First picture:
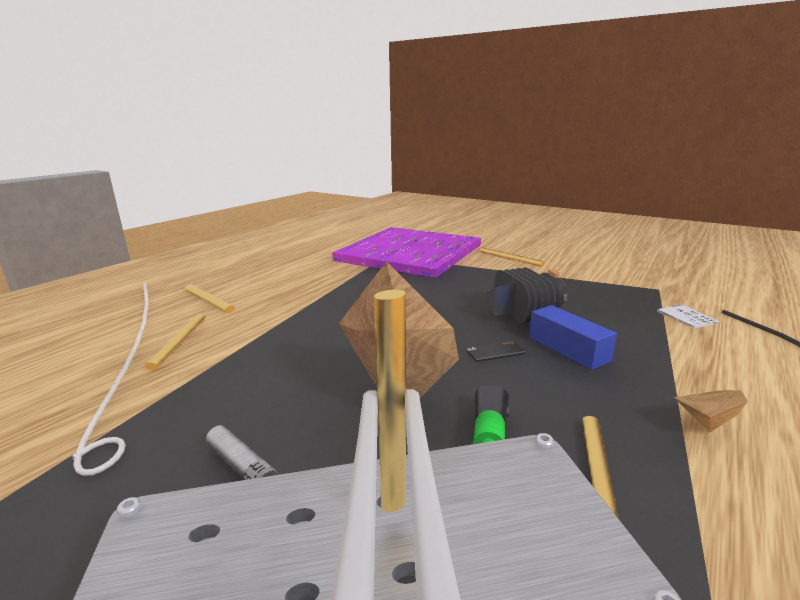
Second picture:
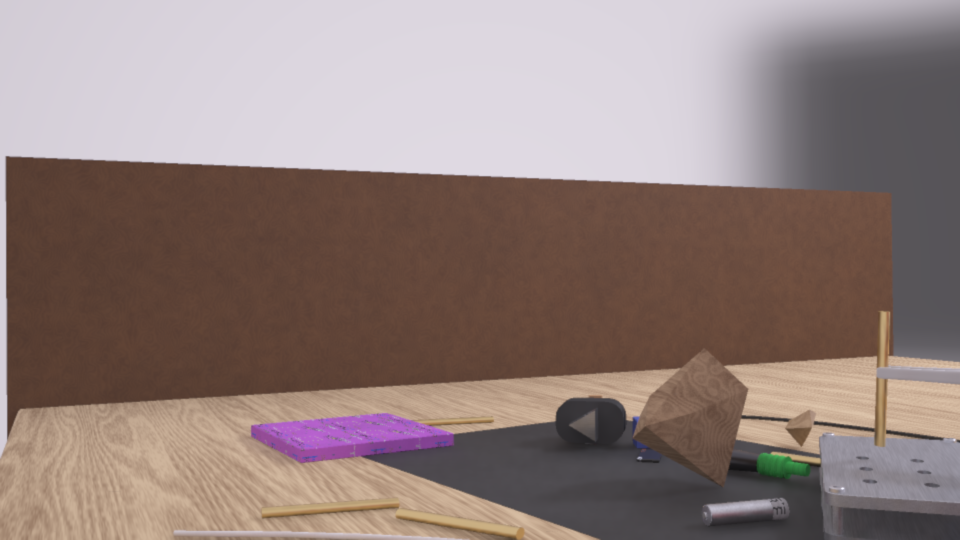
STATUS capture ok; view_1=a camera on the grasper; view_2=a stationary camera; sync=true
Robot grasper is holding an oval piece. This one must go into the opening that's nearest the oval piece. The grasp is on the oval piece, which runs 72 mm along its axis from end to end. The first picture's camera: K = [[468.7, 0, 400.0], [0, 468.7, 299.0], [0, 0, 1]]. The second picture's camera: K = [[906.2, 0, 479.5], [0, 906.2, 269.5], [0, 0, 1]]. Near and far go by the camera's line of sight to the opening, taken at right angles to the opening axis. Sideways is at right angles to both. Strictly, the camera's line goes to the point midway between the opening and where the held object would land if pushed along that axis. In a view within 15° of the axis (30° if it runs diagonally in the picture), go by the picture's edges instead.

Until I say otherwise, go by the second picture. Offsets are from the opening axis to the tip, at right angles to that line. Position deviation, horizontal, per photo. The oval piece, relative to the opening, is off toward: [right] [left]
Right

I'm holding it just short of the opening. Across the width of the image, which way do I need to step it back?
To the left.

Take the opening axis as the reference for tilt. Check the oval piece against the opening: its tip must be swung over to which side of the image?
Right

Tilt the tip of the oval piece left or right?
Right

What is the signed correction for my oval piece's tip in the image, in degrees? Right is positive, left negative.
3°
